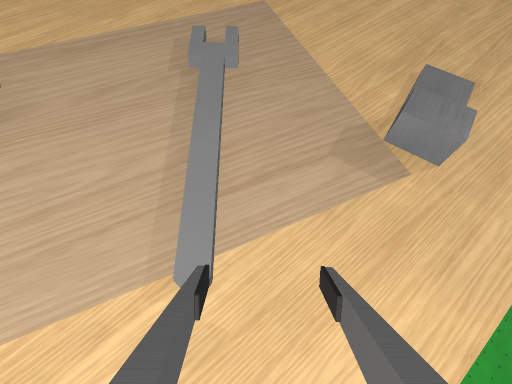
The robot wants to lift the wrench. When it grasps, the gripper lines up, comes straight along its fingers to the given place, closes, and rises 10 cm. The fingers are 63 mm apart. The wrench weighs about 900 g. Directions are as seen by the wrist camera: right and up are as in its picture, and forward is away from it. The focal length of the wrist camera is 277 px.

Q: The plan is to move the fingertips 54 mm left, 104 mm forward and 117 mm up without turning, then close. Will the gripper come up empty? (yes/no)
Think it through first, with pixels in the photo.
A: Open fingertips: (170, 117) and (237, 119)
Their height above the table: 6 mm
Way in: clear.
The fingers overlap it by 16 mm from their tips.
Width at the pads: 24 mm
Once gripped, the pads press on it head-on.
Weight: about 900 g
Center of mass: (208, 113)
The pads can hold that.
Answer: no

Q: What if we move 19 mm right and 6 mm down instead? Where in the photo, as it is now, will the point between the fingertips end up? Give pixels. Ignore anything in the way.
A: (298, 286)

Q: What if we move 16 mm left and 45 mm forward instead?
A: (241, 257)

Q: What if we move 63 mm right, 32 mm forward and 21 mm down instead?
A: (354, 291)

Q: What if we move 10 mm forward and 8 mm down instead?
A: (264, 284)

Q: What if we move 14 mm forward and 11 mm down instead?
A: (264, 285)

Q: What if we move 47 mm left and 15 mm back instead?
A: (173, 284)
